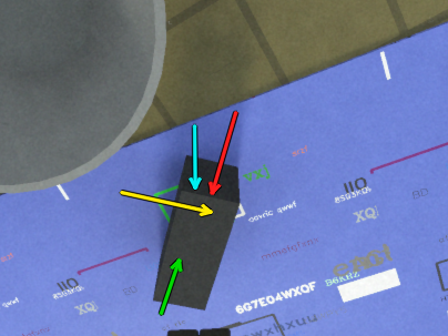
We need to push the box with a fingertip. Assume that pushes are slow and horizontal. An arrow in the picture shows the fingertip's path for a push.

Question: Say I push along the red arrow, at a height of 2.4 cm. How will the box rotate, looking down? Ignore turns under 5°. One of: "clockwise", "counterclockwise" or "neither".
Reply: neither
